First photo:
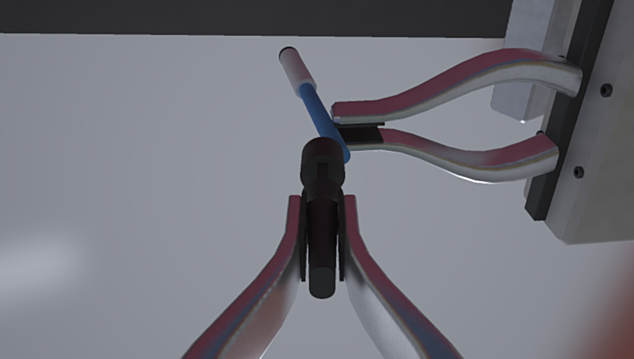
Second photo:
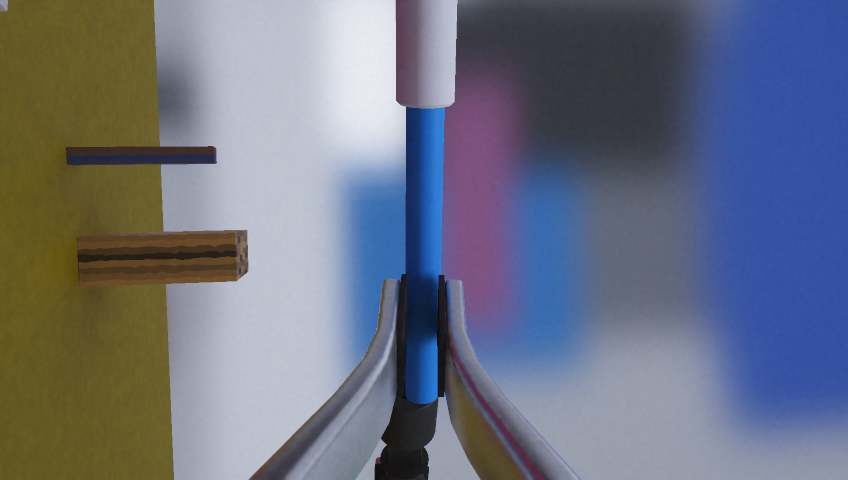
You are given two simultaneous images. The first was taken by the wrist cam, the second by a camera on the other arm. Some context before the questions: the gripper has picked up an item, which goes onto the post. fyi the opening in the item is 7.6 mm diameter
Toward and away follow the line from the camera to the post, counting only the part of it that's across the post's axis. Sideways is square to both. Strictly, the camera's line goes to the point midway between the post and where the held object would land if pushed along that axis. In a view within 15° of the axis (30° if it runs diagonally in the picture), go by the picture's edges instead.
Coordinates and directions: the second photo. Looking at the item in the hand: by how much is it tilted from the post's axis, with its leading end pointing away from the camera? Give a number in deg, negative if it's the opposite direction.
-13
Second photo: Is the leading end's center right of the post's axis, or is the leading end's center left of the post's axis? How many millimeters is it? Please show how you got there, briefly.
Leading end at (408, 386), post at (421, 394)
Gap along the axis ≈ 2.9 mm
Pushed straight on, it lands at (408, 375)
Its miss has a component of 13.0 px left
Scale that way ≈ 4.49 px/mm
Offset = 13.0 / 4.49 = 2.9 mm
Answer: left, 2.9 mm
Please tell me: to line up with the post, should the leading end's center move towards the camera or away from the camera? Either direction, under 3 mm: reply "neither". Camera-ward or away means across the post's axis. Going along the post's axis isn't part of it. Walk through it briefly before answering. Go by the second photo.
The second photo: leading end at (408, 386), post at (421, 394)
The first photo: leading end at (322, 155), post at (340, 156)
Let g be the gap along the axis, d the offset away from the second photo's camera, and s the offset to the right in the second photo
s ≈ -2.9 mm
In the second photo it looks -1.7 mm out along the axis: 0.82 g - 0.57 d - 0.01 s = -1.7
In the first photo it looks -5.2 mm across the axis (right is positive): -0.9 d - 0.43 s = -5.2
Solving: g = 2.9 mm, d = 7.2 mm
Answer: towards
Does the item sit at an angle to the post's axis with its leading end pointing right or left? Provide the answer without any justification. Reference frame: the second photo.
right
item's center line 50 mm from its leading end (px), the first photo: (322, 249)
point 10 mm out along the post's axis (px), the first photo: (348, 171)
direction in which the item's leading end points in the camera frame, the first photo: [0.01, -0.50, 0.87]
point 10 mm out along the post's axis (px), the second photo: (421, 432)
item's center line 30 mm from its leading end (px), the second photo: (403, 468)
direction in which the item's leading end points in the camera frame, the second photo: [0.05, -0.83, -0.56]
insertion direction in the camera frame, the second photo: [0.01, -0.93, -0.36]
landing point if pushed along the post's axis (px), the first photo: (320, 151)
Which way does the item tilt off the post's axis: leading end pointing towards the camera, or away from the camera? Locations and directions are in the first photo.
away
